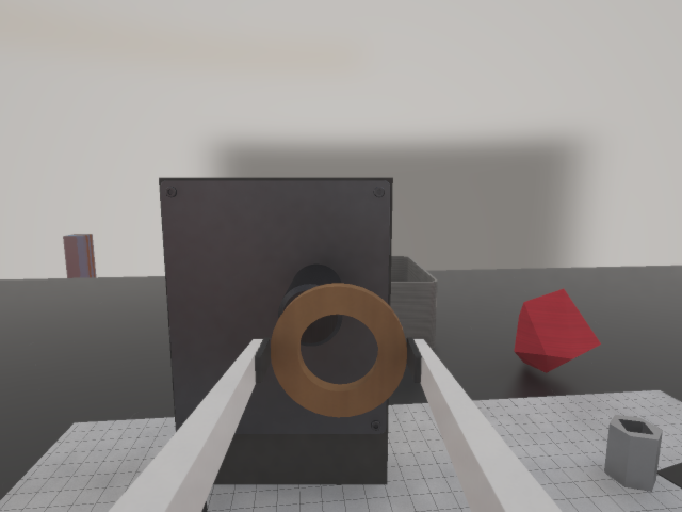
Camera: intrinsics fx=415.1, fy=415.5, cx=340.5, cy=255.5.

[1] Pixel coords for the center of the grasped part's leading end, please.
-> (339, 347)

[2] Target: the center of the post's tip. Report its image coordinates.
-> (310, 317)

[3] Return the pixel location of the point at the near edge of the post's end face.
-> (313, 290)

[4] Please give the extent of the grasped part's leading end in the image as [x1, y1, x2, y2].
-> [274, 283, 405, 408]

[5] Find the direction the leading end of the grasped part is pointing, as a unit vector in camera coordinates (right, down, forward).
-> [0.06, -0.15, 0.99]

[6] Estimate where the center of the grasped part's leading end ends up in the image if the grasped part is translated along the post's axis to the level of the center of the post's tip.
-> (339, 324)

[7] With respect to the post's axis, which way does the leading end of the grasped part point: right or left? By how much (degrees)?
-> right, 3.3°

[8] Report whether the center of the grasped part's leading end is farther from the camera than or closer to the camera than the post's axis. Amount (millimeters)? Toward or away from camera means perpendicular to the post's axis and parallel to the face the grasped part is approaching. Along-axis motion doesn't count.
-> farther, 1.4 mm
